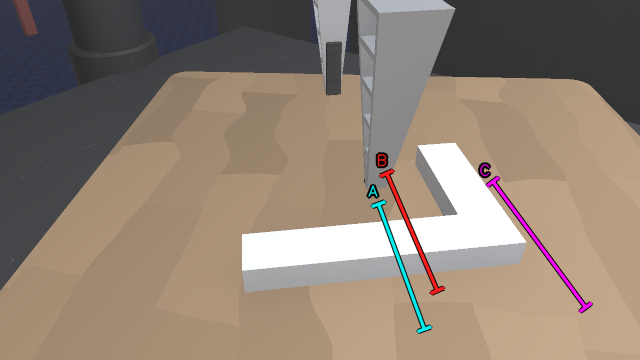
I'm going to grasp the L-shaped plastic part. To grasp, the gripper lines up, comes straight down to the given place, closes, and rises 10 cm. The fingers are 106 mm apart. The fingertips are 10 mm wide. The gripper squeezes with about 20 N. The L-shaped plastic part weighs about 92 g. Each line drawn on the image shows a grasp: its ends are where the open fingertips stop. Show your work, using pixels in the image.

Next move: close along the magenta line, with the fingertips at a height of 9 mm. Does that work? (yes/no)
Open fingertips: (493, 181) and (585, 307)
Way in: clear.
Between the pads: nothing. They close 6 mm to the side of it.
Answer: no
